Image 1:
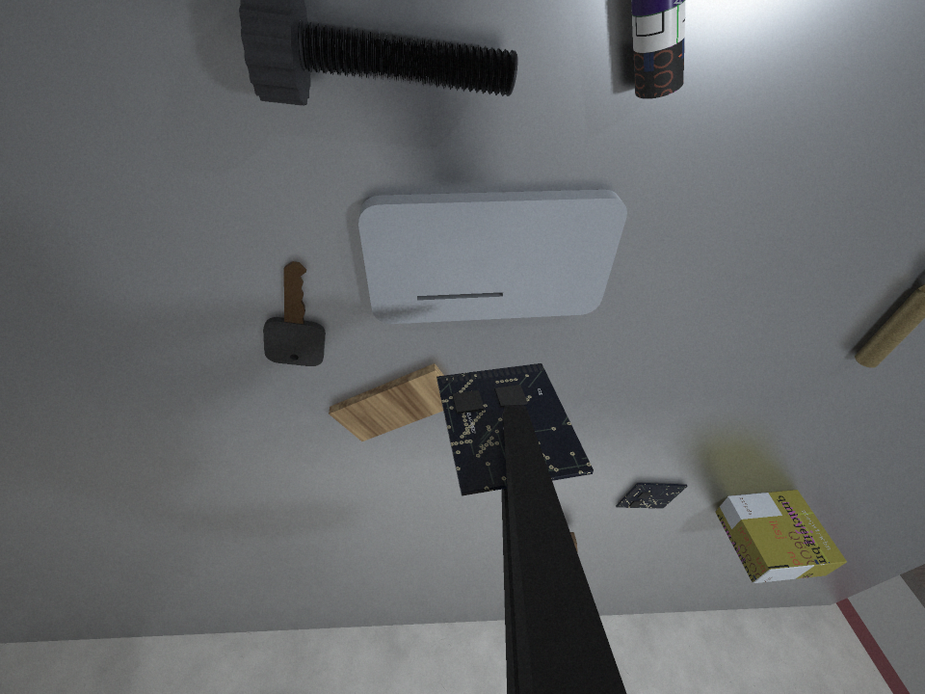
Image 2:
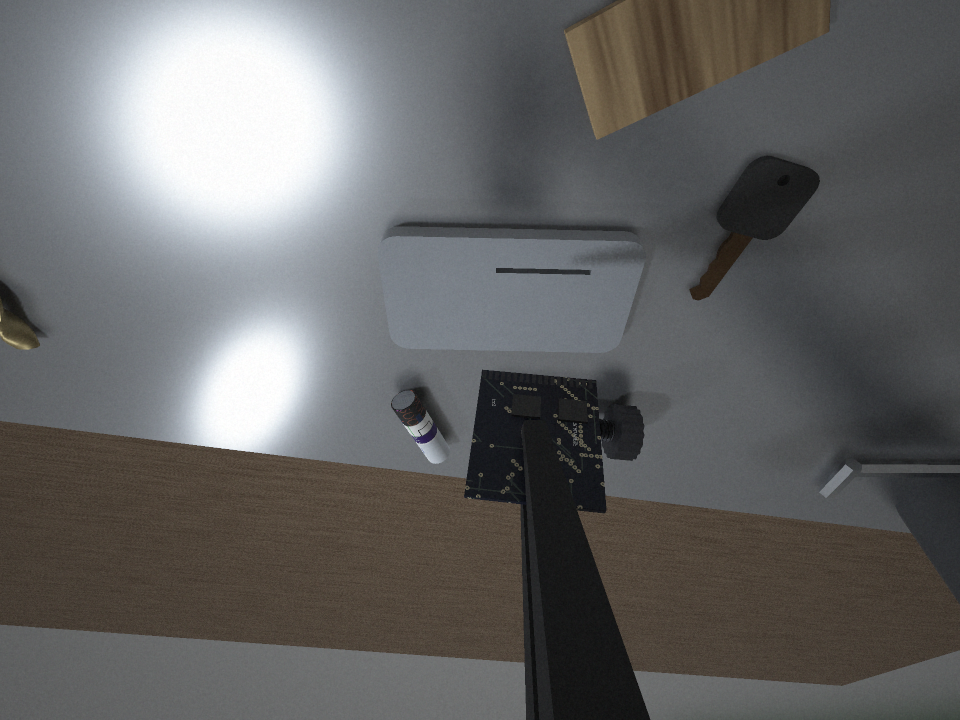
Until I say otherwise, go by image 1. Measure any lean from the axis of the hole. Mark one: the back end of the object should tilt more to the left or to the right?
left
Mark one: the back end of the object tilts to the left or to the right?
right
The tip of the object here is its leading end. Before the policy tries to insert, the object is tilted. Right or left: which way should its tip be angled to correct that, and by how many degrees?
Right, 6 degrees
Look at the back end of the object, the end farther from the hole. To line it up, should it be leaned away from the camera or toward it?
Away
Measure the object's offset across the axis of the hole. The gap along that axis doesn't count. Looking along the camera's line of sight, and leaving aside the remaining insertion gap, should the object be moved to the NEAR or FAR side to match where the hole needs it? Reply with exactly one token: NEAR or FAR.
FAR
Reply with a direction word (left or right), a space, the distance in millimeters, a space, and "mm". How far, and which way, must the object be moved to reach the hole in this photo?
left 6.3 mm
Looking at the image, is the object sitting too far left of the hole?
No
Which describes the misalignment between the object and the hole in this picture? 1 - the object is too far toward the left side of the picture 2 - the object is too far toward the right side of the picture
2
